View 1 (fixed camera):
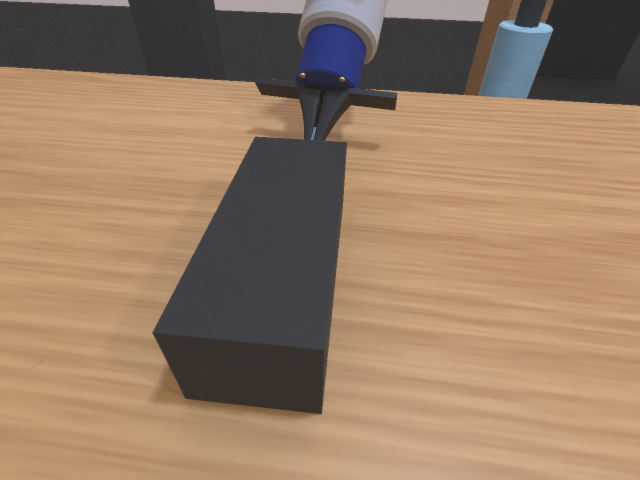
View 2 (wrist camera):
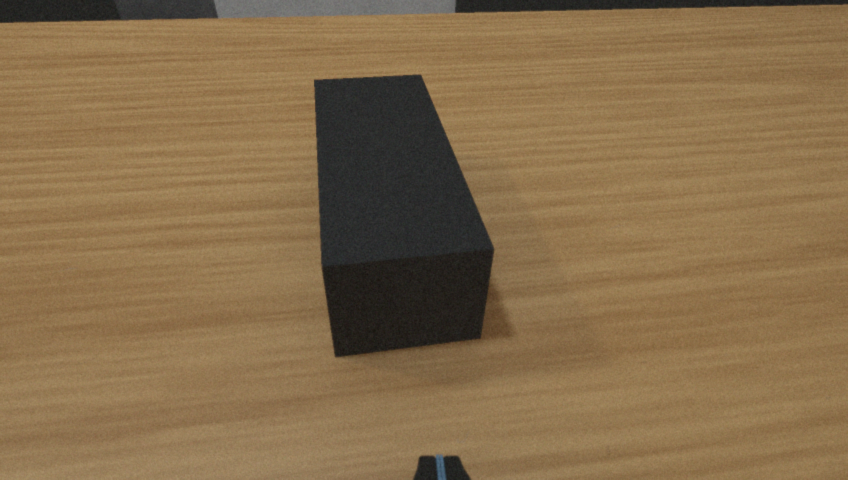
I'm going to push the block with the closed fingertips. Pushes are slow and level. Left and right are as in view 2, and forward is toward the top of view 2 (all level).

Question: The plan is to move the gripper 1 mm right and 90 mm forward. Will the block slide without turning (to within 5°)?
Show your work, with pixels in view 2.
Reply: The push goes from [439, 471] to [437, 276].
In view 2, it goes mostly up.
The center of mass is at [385, 190]. Projected to the push's height, it's at [386, 214].
The push's line passes right of the center of mass.
Pushing up, right of the center of mass, turns it counterclockwise.
Answer: No.
